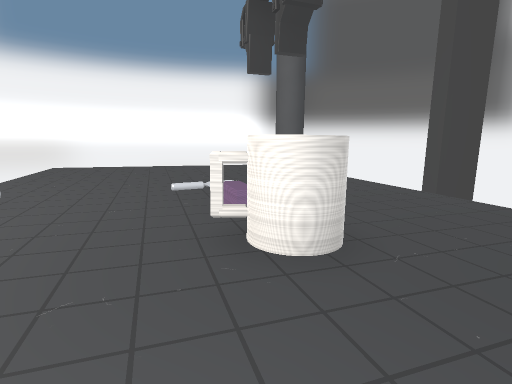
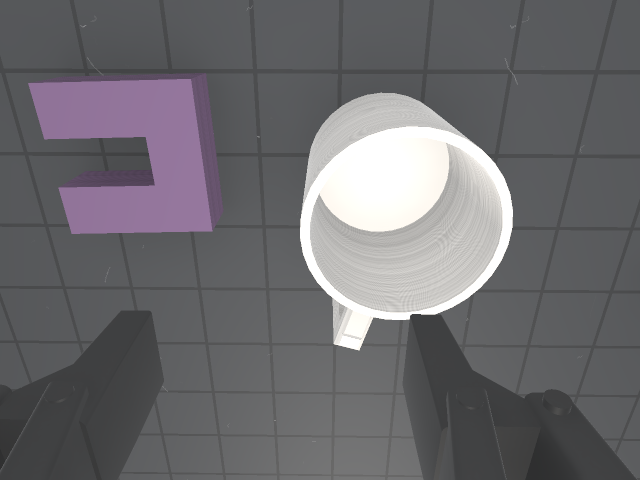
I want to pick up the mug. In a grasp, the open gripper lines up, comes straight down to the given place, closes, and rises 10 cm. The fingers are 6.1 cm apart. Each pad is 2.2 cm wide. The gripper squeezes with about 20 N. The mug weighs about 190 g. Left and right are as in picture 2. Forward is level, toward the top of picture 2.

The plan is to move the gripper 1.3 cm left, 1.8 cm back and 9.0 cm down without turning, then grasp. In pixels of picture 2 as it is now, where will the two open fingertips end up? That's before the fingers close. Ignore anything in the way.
[203, 249] and [341, 250]

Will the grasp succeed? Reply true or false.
false
